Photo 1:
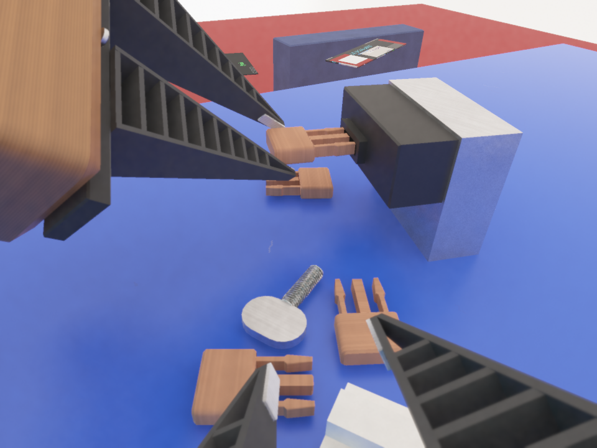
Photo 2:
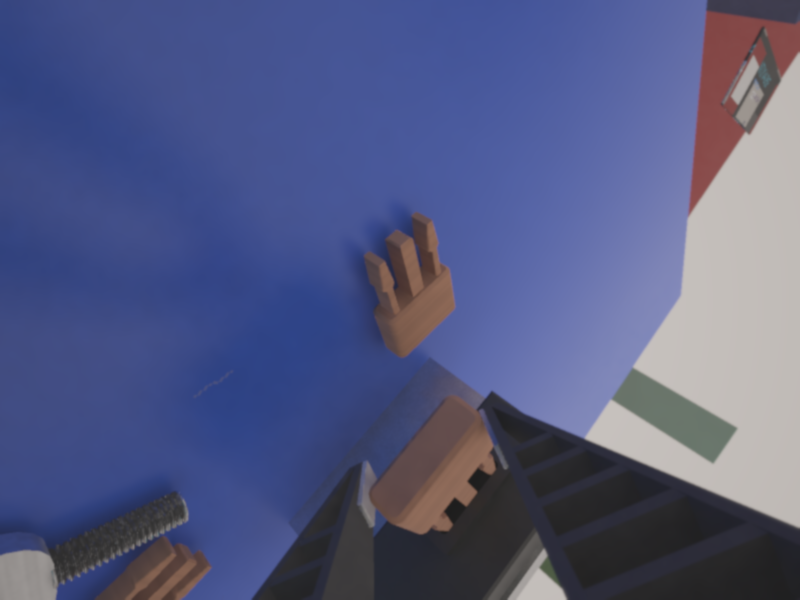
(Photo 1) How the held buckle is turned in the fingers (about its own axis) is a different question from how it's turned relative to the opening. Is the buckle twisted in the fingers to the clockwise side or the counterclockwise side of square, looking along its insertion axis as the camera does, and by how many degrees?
the counterclockwise side, 28 degrees

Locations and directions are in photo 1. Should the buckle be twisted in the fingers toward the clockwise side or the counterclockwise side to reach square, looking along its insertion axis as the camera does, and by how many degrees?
the clockwise side, 28 degrees
